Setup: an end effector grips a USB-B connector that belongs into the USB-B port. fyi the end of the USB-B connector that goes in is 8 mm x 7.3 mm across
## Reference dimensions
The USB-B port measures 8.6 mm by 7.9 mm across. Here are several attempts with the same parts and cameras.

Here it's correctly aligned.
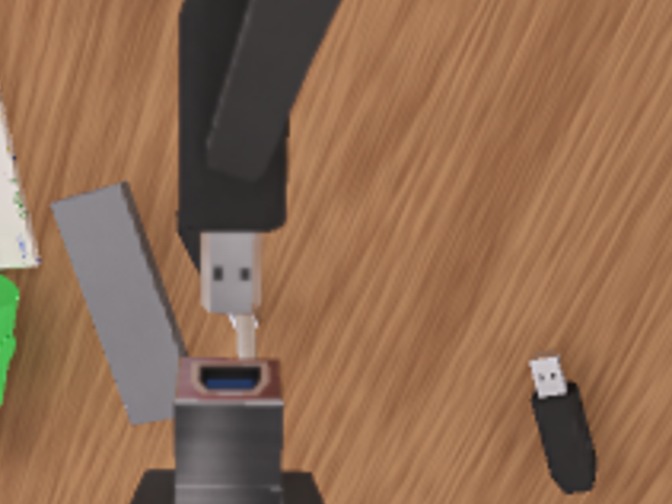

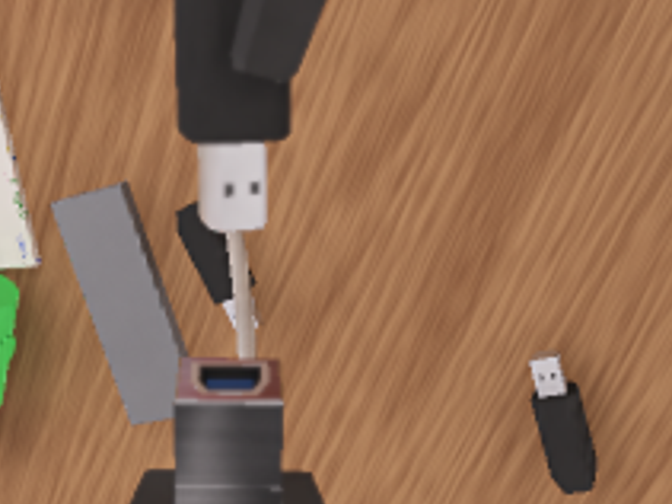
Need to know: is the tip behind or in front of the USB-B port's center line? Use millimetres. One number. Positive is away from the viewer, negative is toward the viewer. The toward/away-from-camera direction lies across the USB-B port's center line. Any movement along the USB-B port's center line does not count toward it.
3.6

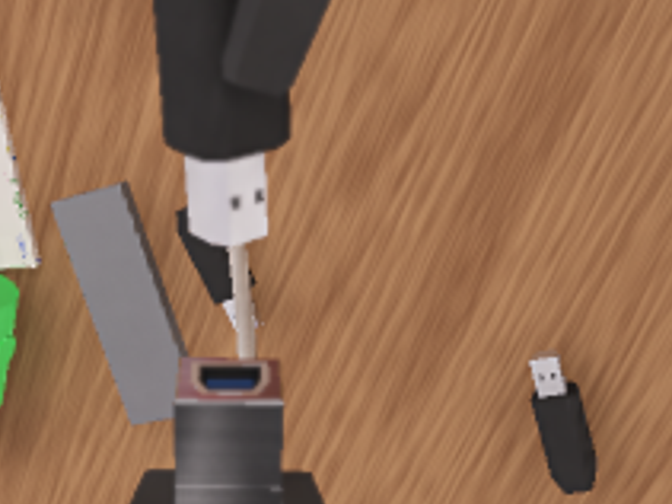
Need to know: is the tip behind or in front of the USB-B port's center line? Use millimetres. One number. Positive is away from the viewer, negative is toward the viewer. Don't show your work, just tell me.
-5.1
